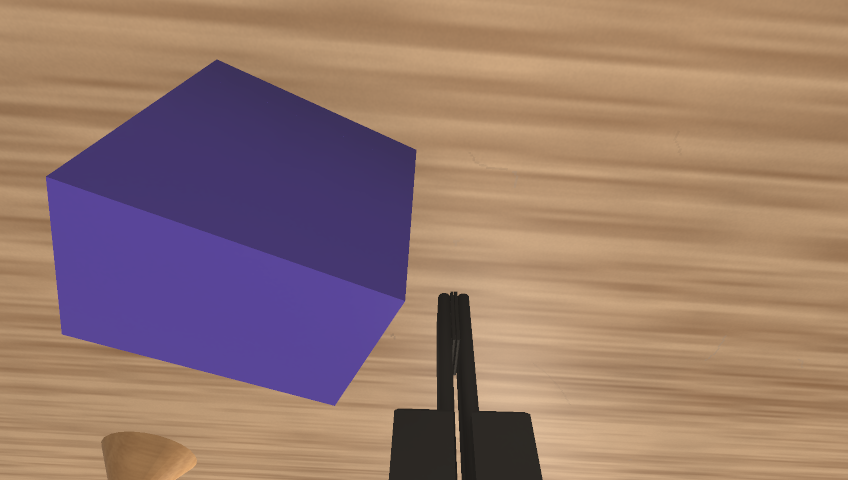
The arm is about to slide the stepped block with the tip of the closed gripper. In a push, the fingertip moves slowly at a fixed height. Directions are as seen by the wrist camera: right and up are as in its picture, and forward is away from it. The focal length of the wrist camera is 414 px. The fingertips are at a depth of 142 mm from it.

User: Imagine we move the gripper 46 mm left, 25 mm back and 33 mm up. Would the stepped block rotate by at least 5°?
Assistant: No.
